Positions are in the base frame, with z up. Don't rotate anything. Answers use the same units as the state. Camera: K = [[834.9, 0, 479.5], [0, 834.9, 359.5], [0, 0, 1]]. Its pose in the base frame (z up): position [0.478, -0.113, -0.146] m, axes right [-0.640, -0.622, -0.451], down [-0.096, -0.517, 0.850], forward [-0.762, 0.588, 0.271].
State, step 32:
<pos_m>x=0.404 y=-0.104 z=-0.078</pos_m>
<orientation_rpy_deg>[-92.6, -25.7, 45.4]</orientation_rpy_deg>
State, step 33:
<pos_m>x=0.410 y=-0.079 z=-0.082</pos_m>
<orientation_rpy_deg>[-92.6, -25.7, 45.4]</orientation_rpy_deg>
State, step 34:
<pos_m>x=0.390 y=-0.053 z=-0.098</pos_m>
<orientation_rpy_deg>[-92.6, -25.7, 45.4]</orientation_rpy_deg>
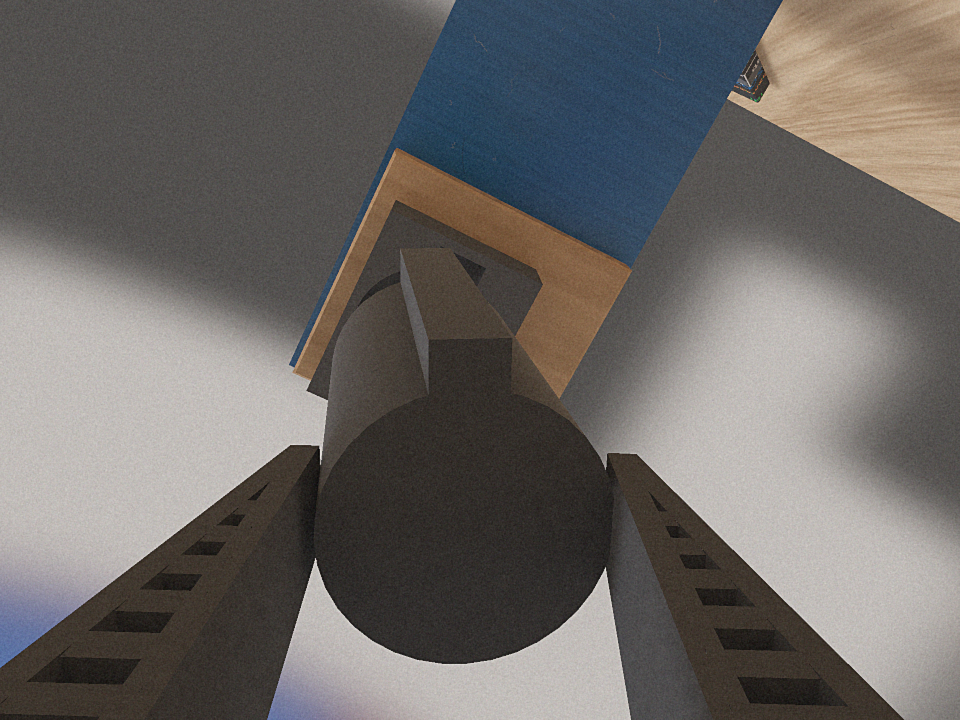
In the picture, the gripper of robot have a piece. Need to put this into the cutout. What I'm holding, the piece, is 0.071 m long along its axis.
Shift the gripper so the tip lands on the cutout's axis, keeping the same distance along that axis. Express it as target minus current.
x=-0.003 y=-0.003 z=0.017

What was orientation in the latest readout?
[-92.6, -25.7, 45.4]
